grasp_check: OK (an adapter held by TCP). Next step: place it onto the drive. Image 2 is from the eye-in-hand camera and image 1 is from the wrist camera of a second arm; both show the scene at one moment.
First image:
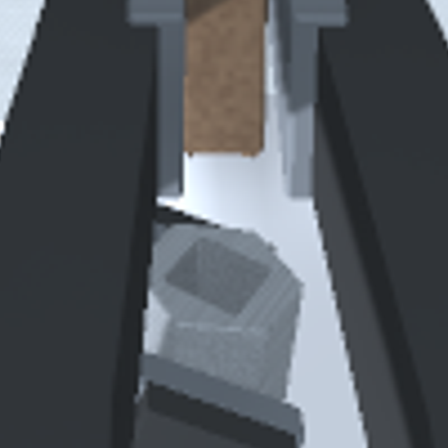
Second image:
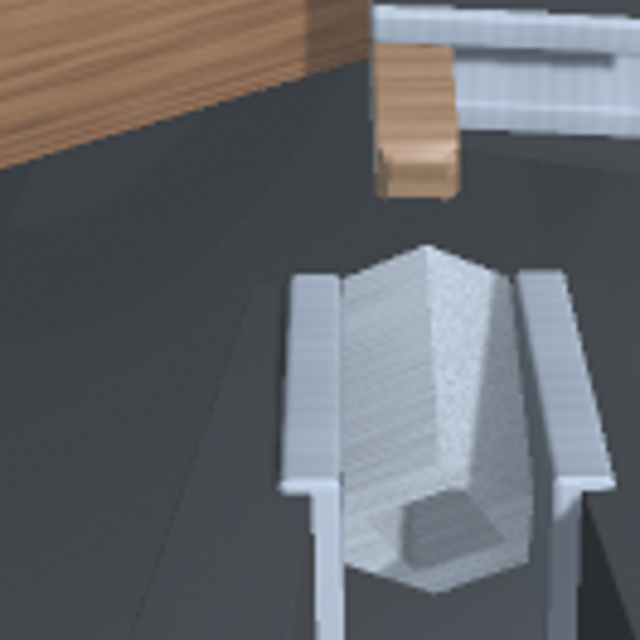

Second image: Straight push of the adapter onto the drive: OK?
Not yet. Tilt the adapter's tail end 6° away from the camera, pivoting on its leading end. Roll it 30° clockwise, as seen from its tail end. Then slide it straight on.
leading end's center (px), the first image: (218, 274)
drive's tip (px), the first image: (220, 138)
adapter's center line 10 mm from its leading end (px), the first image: (208, 345)
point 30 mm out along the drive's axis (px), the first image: (217, 358)
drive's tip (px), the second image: (417, 179)
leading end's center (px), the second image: (424, 310)
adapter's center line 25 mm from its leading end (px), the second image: (435, 505)
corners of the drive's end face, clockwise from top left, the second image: (382, 157), (452, 156), (450, 201), (382, 202)
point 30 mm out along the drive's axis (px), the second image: (429, 404)
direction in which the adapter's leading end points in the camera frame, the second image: [0.00, -0.61, 0.79]
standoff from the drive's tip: 18.2 mm
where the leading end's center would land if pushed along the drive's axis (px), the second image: (417, 179)
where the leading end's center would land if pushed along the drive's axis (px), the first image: (220, 138)
